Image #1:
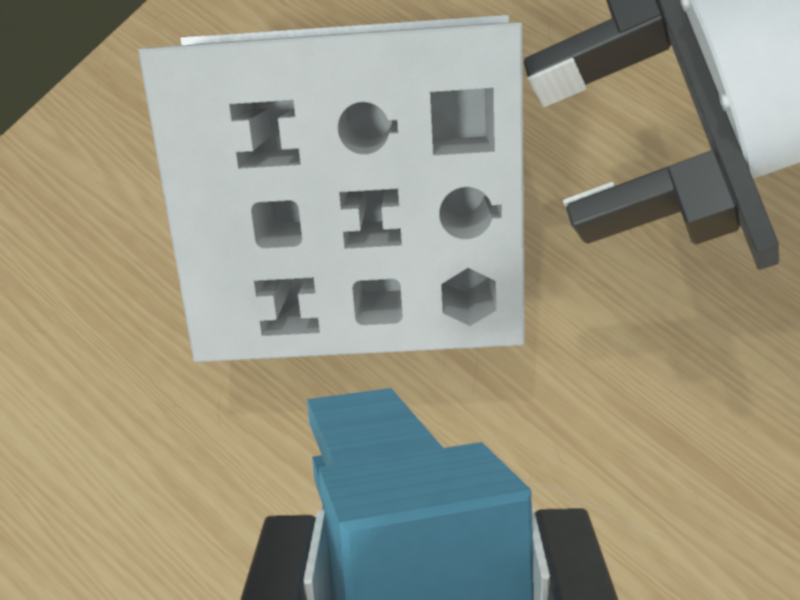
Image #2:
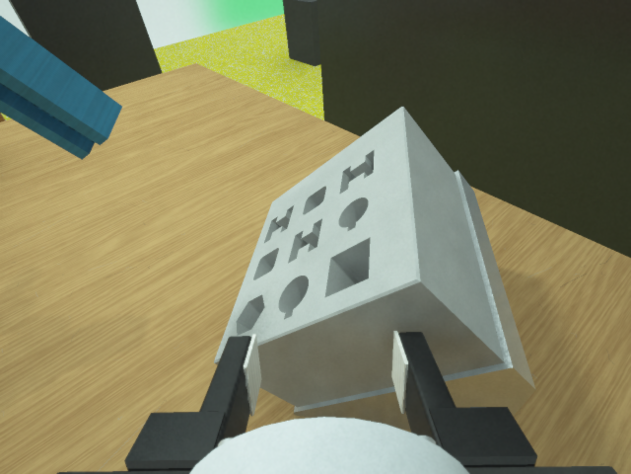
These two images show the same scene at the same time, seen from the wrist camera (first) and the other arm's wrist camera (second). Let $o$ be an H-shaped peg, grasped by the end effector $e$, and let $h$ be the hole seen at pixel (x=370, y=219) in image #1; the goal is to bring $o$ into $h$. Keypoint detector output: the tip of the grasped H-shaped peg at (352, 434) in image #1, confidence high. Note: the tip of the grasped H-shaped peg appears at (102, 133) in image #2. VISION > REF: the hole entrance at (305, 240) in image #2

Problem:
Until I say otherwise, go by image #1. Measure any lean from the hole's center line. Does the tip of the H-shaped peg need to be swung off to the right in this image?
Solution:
Yes.
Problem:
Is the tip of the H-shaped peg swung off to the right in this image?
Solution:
No.
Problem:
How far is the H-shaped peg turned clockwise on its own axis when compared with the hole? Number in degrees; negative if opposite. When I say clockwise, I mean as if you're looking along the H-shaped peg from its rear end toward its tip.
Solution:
1
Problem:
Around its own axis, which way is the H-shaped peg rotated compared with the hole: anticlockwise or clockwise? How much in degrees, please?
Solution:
Clockwise, 1°
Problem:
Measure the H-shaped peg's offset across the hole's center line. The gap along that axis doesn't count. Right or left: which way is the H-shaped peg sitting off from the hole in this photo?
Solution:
right
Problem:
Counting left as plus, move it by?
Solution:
5.6 mm
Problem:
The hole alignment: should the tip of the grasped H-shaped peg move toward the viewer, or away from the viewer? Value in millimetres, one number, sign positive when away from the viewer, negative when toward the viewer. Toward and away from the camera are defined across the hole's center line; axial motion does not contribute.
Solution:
-25.2
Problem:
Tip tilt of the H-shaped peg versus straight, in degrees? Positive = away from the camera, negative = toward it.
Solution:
+14°
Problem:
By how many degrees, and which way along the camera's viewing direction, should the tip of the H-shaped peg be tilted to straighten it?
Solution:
14° toward the camera
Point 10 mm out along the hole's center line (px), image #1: (369, 226)
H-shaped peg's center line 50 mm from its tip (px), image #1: (409, 535)
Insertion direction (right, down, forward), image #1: [0.02, -0.35, 0.94]
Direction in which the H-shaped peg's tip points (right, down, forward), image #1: [-0.24, -0.15, 0.96]
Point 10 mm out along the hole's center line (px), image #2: (290, 228)
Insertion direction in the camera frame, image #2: [0.69, 0.59, 0.43]
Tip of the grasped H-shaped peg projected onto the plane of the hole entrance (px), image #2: (270, 260)
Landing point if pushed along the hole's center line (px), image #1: (374, 292)
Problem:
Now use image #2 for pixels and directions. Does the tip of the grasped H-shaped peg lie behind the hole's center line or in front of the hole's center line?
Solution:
Behind
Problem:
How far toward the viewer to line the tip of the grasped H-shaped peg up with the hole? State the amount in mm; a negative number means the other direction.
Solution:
18.3
